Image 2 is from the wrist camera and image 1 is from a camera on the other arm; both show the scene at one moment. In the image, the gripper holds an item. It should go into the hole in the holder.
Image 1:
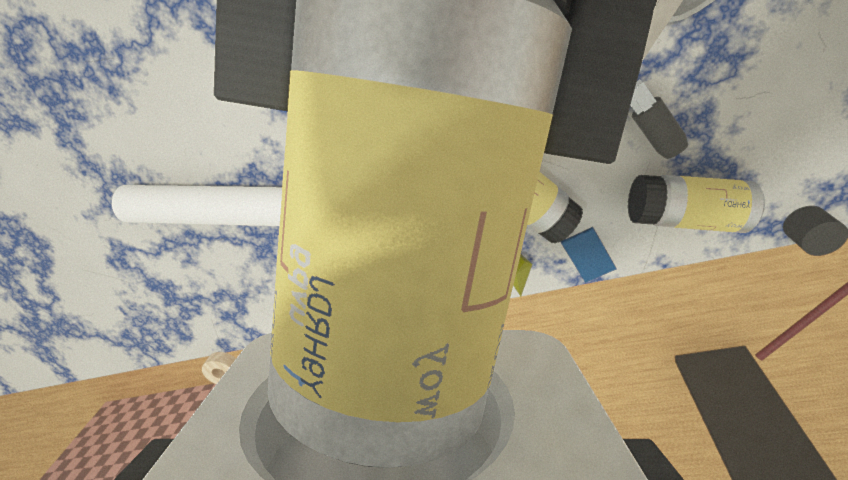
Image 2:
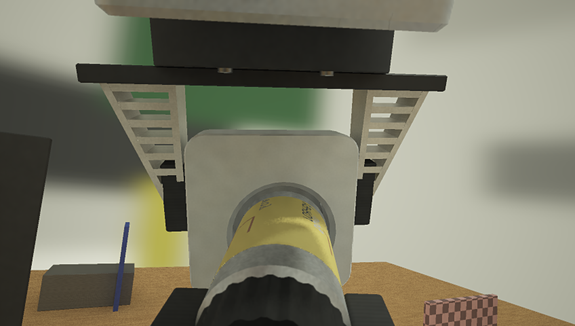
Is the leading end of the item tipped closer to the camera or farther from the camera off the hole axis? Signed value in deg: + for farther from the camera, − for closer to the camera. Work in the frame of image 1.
+2

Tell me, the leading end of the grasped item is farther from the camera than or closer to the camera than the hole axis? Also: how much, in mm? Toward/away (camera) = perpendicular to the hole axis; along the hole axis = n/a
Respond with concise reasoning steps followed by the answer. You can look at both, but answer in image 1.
Image 1: leading end at (377, 396), hole at (380, 399)
Image 2: leading end at (283, 230), hole at (282, 235)
Let g be the gap along the axis, d the offset away from image 1's camera, and s the offset to the right in image 1
s ≈ -0.5 mm
In image 1 it looks 0.4 mm out along the axis: 0.82 g + 0.57 d = 0.4
In image 2 it looks -1.4 mm out along the axis: 0.43 g + 0.89 d - 0.13 s = -1.4
Solving: g = 2.5 mm, d = -2.8 mm
So: 2.8 mm closer
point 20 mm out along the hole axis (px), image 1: (377, 284)
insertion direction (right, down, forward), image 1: [0.00, 0.96, 0.26]
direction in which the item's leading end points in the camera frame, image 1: [-0.16, 0.95, 0.28]
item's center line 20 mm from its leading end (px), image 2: (281, 256)
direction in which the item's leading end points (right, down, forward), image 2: [0.03, -0.19, 0.98]
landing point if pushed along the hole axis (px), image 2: (283, 228)
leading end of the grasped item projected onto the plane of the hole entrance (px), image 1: (377, 410)
